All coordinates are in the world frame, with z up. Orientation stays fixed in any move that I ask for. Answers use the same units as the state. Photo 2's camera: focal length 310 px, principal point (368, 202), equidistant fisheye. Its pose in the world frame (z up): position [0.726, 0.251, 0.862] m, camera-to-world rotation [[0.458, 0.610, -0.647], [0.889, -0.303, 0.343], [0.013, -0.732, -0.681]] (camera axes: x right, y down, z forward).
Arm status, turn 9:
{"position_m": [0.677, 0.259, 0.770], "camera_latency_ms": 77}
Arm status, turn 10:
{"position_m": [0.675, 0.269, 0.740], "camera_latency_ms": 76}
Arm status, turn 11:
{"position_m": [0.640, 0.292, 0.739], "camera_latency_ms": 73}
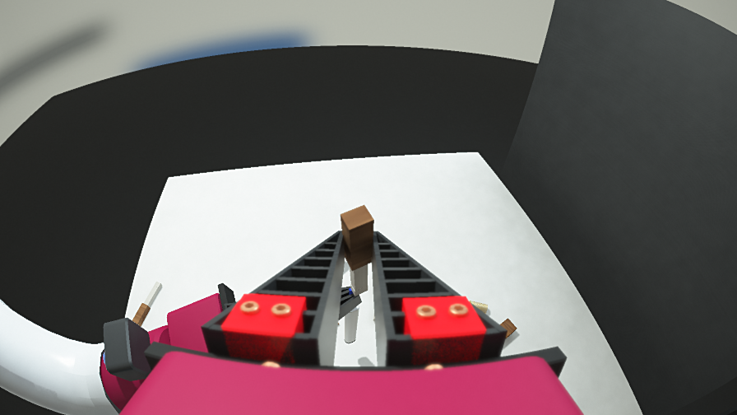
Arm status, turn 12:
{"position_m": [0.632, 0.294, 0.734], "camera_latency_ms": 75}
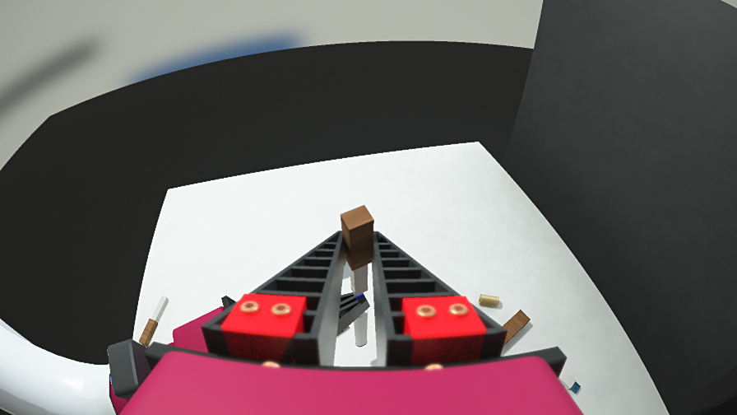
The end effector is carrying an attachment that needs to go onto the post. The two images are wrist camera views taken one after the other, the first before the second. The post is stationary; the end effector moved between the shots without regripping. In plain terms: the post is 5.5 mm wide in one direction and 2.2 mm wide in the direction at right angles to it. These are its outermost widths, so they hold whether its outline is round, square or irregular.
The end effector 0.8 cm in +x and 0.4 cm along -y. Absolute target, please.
[0.640, 0.290, 0.734]
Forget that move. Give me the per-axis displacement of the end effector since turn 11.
[-0.008, 0.002, -0.005]
